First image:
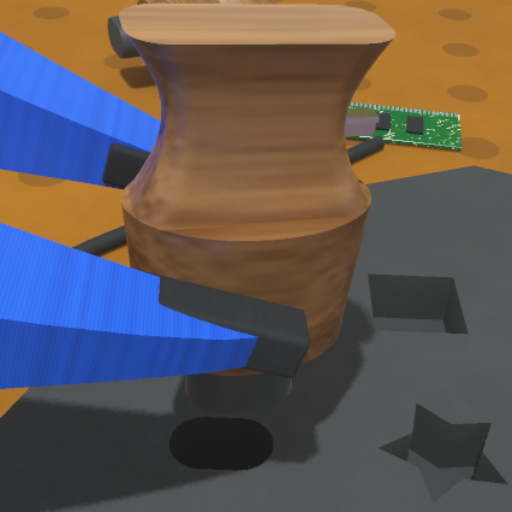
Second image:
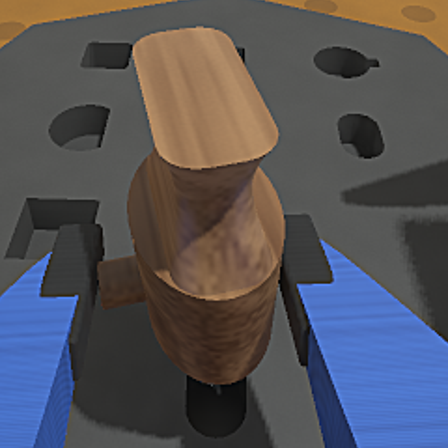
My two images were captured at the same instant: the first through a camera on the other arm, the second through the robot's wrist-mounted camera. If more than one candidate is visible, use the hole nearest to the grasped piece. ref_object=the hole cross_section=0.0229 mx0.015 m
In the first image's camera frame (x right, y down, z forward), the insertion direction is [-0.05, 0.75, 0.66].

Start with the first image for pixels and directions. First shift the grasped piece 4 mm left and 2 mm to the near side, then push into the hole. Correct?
No. Swing the grasped piece's upper end 2° to the near side, pivoting on its bottom. Turn it 15° clockwise, as seen from its upper end. Then make that move, and guide it straight in.
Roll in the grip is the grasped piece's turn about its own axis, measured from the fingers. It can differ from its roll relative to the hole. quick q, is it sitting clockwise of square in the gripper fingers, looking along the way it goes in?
no
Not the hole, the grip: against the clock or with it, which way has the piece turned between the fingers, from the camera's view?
against
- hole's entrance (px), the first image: [221, 442]
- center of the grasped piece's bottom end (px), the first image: [238, 388]
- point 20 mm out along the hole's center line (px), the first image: [220, 377]
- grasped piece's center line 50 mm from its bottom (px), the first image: [251, 169]
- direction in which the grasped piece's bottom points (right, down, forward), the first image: [-0.08, 0.78, 0.62]
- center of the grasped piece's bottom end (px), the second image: [210, 342]
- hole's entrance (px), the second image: [216, 389]
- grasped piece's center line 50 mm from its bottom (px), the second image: [203, 189]
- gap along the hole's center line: 15 mm
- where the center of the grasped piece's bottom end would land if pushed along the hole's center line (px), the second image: [209, 375]
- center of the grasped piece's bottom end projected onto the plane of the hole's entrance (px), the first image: [238, 437]
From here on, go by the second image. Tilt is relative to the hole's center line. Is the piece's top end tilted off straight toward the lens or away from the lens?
Away from the lens, 2 degrees.
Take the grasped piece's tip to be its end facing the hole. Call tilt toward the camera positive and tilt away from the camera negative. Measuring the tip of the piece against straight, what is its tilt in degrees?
+2°
